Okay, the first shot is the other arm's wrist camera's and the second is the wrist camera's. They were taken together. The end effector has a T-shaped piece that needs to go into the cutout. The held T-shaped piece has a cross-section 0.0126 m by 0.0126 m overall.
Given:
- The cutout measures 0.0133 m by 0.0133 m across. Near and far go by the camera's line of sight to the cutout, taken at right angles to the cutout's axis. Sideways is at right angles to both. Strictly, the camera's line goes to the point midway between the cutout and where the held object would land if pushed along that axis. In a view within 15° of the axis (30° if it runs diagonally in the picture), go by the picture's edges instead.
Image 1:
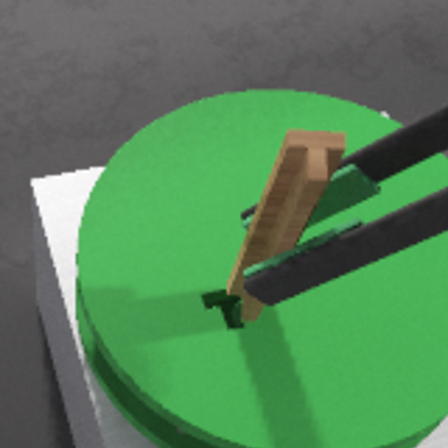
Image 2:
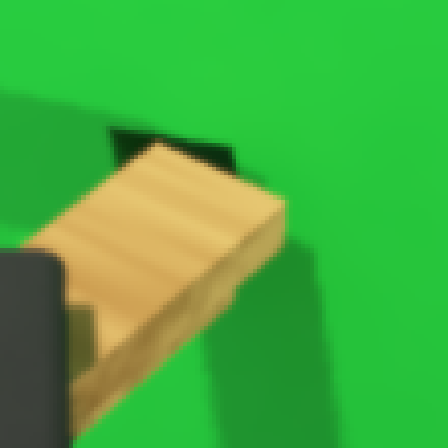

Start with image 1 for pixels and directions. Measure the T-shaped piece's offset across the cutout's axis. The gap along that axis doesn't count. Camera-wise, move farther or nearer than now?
Nearer
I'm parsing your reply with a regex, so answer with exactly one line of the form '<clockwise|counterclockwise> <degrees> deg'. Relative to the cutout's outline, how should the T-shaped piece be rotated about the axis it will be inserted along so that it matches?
counterclockwise 17 deg
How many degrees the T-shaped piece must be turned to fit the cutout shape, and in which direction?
17° counterclockwise
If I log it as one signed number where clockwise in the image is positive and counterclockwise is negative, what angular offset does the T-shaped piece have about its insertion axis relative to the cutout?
17°
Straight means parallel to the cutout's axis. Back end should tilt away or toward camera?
away
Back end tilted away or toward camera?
toward
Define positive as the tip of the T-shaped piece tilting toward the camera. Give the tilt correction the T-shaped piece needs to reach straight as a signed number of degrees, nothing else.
3
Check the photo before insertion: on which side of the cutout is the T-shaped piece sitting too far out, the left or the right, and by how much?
The right, 4.7 mm
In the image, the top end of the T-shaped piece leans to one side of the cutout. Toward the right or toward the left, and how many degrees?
Toward the right, 2°
